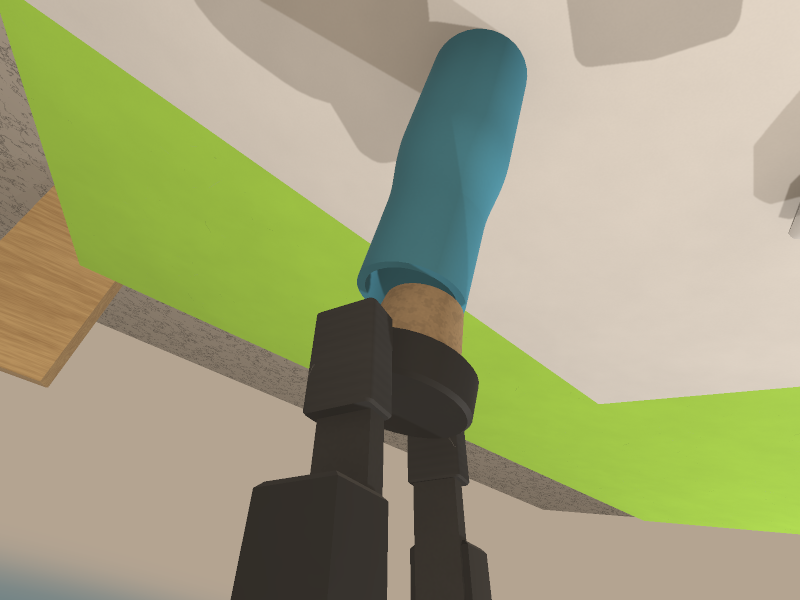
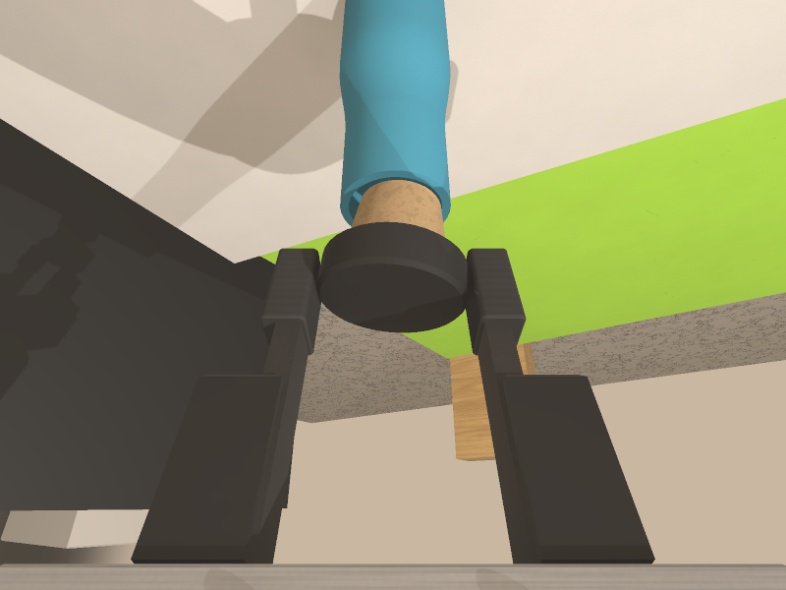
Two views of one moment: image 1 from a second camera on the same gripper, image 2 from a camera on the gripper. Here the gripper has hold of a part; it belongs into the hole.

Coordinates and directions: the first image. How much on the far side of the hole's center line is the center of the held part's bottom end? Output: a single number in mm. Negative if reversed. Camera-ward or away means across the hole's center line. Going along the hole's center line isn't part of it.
-1.3

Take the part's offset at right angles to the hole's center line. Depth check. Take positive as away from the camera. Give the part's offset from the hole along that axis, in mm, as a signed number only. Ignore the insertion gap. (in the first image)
-1.3

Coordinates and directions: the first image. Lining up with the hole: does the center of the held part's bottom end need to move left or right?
Left

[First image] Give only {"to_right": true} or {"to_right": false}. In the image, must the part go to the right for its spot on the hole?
{"to_right": false}

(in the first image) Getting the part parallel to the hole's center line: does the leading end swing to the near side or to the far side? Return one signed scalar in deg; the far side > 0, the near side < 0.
-5.6

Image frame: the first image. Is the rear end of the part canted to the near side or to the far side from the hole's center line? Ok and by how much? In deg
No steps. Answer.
Near side, 5.6 degrees
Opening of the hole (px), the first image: (410, 296)
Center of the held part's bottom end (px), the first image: (423, 309)
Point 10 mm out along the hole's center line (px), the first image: (400, 327)
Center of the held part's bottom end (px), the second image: (400, 209)
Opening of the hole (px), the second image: (395, 209)
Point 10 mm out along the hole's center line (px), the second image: (395, 238)
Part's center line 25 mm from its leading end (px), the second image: (392, 288)
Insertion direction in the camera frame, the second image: [0.00, -0.90, 0.44]
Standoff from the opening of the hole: 3.6 mm
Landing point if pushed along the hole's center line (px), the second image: (400, 199)
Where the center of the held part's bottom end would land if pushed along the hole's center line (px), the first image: (426, 299)
